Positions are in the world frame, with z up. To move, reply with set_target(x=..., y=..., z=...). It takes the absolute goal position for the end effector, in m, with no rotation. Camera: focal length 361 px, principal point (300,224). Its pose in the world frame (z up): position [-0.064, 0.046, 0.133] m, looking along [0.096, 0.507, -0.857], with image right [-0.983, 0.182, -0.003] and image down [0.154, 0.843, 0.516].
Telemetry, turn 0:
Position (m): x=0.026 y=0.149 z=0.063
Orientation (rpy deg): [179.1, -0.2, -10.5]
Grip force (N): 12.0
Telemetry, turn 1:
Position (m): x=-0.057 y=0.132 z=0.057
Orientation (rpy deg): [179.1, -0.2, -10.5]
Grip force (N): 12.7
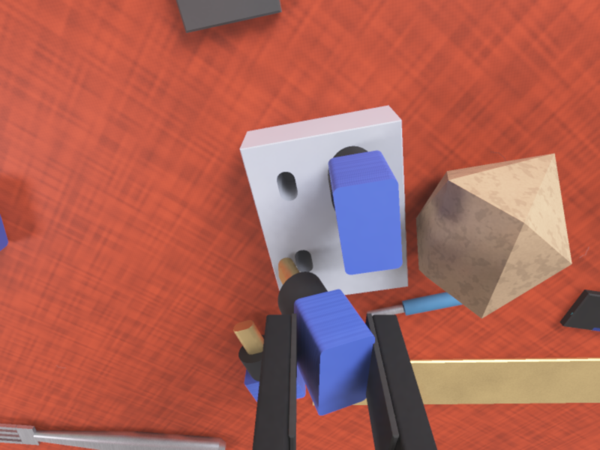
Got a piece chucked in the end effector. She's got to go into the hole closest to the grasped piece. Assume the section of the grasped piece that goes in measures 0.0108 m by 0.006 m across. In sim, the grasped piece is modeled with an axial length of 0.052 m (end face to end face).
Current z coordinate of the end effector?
0.057 m
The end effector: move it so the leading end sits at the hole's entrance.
set_target(x=-0.064, y=0.131, z=0.055)
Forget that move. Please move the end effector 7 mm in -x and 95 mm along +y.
set_target(x=-0.064, y=0.227, z=0.057)
